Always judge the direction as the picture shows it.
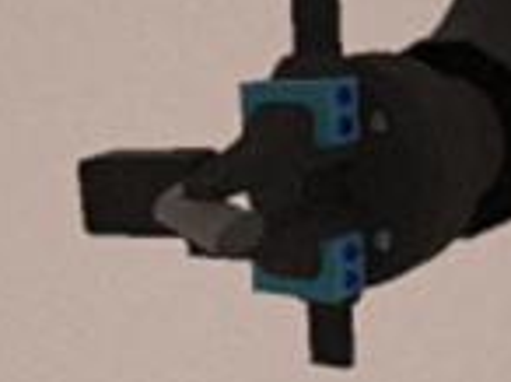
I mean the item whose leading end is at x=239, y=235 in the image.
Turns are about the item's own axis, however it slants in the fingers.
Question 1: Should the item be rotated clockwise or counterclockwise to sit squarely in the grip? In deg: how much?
30° clockwise
